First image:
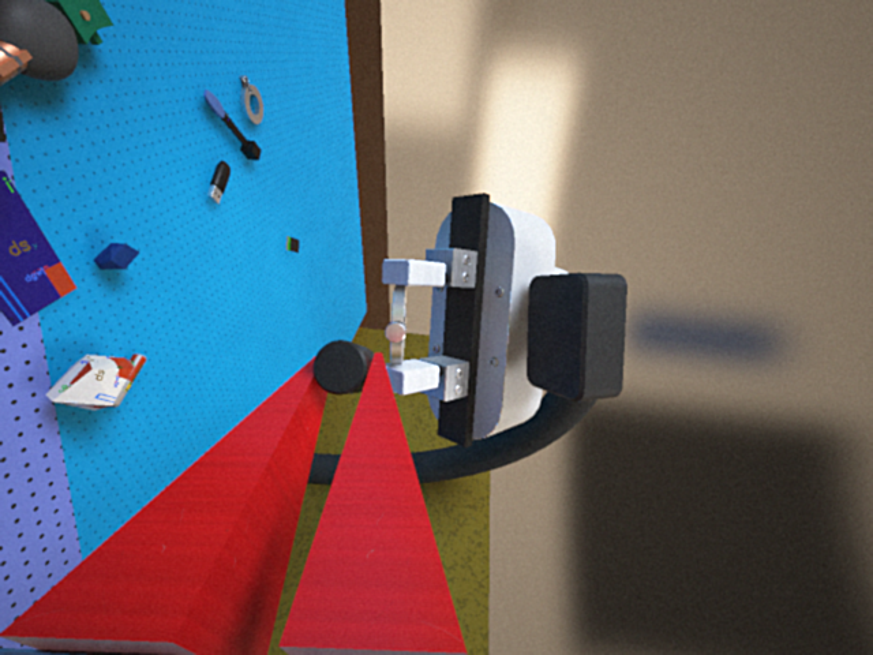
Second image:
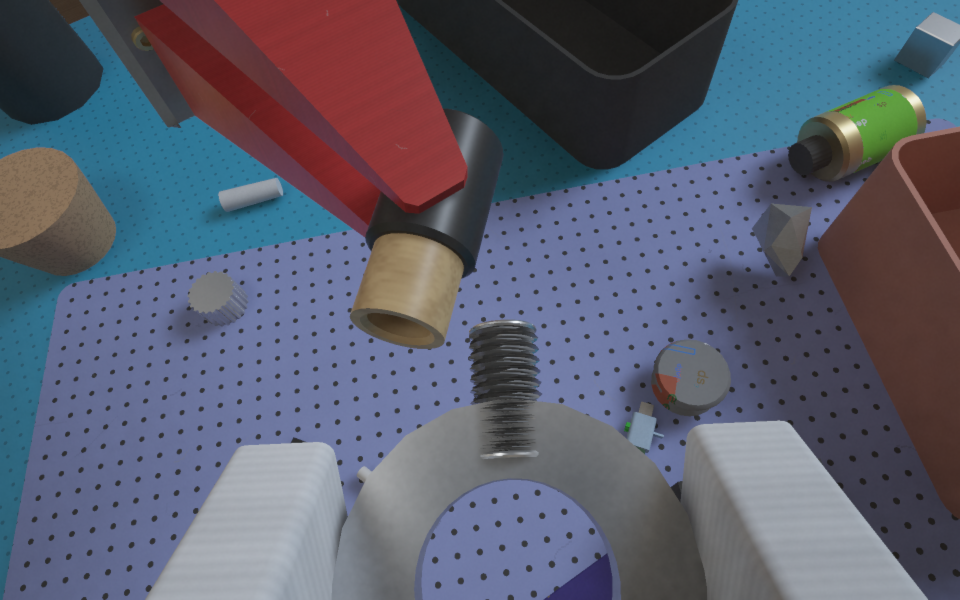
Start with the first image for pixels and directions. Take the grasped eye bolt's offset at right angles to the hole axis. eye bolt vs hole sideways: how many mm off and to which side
11.2 mm, right
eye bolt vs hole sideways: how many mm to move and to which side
11.2 mm, left
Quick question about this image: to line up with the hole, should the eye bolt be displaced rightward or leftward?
It should be displaced leftward.
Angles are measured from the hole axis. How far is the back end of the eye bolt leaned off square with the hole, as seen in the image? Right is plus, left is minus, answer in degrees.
-5°
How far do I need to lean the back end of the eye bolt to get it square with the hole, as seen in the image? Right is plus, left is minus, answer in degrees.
5°
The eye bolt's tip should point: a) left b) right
a
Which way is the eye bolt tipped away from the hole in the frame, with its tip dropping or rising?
dropping
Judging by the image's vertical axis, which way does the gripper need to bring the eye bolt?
Down
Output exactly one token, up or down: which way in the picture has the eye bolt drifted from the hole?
up
